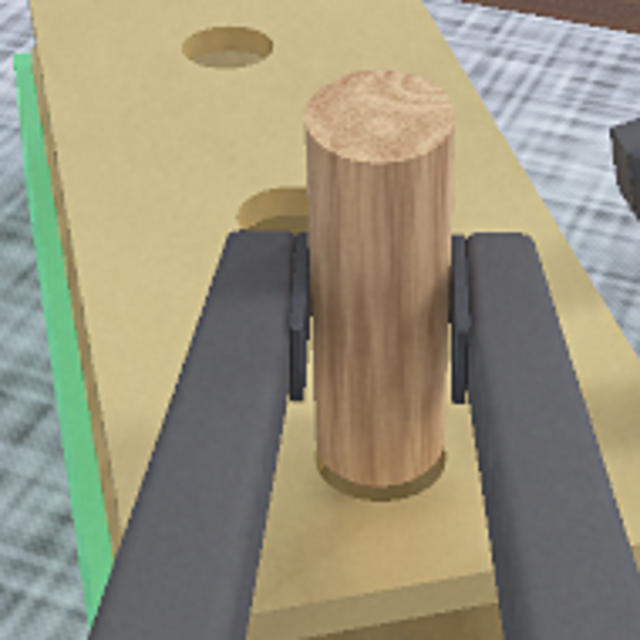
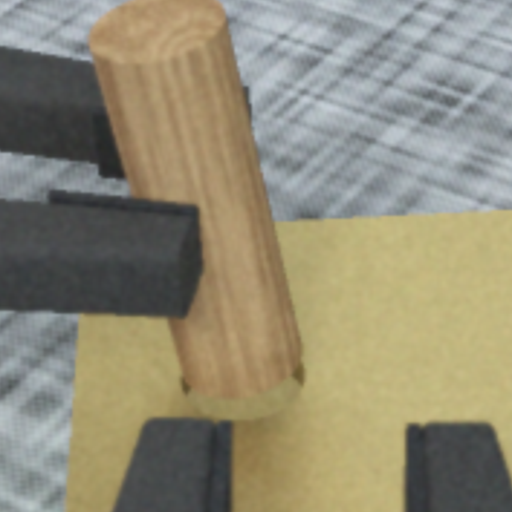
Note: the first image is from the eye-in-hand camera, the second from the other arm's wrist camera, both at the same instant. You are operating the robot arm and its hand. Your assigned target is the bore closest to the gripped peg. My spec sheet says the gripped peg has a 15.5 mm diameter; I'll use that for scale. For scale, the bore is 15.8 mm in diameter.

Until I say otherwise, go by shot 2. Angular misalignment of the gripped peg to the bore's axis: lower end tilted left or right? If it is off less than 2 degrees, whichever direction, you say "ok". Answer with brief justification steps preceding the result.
Lower end at (241, 357)
30 mm back along its center line: (192, 164)
If it were straight, that would be at (228, 167)
The difference has a component of 35.5 px left
At about 8.62 px/mm, that's 35.5 / 8.62 = 4.1 mm
Its top leans asin(4.1 / 30) = 8° that way, so its lower end points right
Final answer: right

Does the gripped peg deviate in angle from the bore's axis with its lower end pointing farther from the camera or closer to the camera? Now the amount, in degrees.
closer, 3 degrees
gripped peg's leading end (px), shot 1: (380, 435)
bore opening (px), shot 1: (380, 456)
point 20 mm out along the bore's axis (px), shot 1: (382, 321)
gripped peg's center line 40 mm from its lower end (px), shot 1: (380, 180)
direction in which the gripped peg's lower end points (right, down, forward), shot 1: [-0.01, 0.80, 0.60]
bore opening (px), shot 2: (243, 376)
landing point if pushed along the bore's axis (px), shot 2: (243, 376)
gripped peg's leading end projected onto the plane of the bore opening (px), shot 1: (379, 456)
